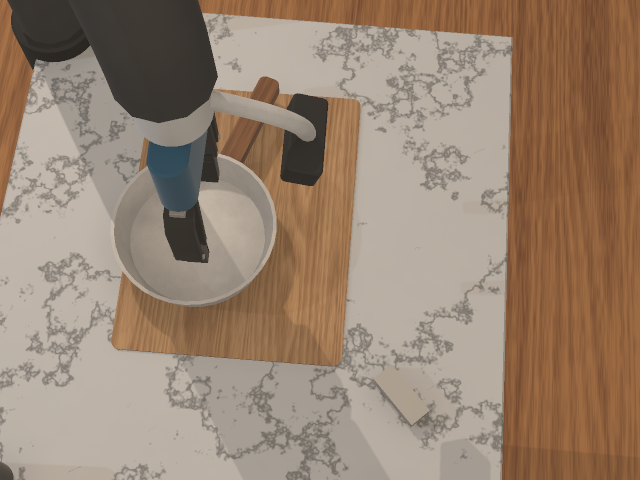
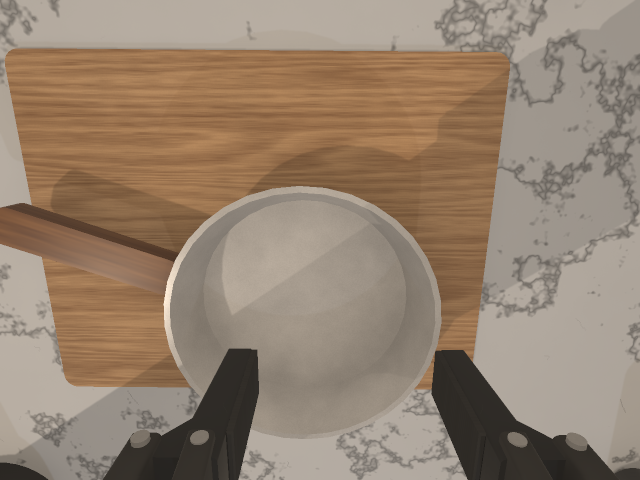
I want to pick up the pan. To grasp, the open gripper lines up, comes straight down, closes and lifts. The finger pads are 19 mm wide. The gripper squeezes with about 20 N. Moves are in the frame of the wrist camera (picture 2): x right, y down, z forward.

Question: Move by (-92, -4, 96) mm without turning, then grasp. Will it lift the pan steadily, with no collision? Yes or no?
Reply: No

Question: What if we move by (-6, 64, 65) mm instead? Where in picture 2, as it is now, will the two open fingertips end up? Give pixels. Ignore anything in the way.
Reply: (266, 448) and (386, 449)

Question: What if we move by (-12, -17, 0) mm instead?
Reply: (225, 326) and (399, 327)

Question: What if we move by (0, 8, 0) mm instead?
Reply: (258, 391) and (432, 392)

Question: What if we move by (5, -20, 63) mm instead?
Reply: (285, 295) and (407, 295)

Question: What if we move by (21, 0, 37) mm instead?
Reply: (314, 344) and (454, 345)
